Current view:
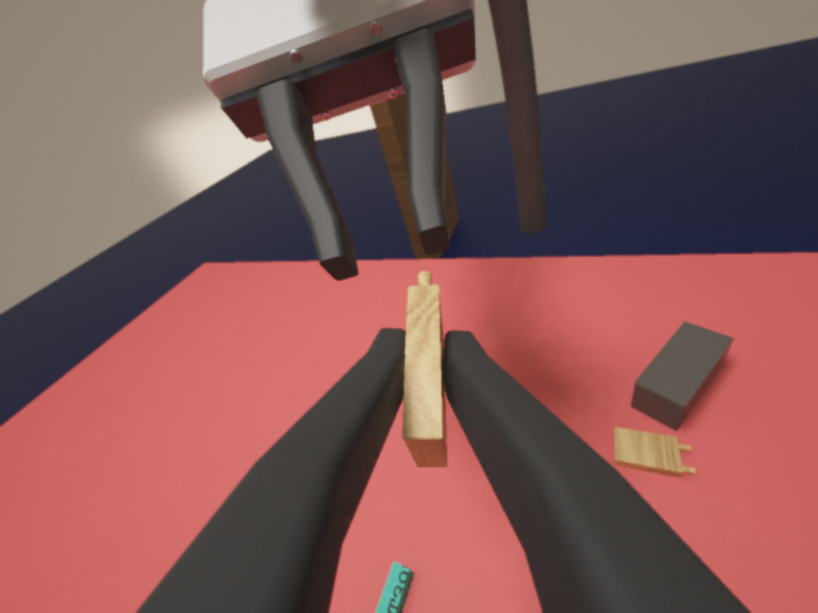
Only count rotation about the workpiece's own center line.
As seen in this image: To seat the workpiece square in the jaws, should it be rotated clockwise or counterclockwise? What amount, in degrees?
clockwise, 8 degrees
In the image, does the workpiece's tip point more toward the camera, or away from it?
away
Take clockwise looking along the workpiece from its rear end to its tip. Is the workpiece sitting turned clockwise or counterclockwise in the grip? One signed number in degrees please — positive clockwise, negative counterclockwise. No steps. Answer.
-8
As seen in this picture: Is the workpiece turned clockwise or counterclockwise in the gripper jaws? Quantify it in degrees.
counterclockwise, 8 degrees
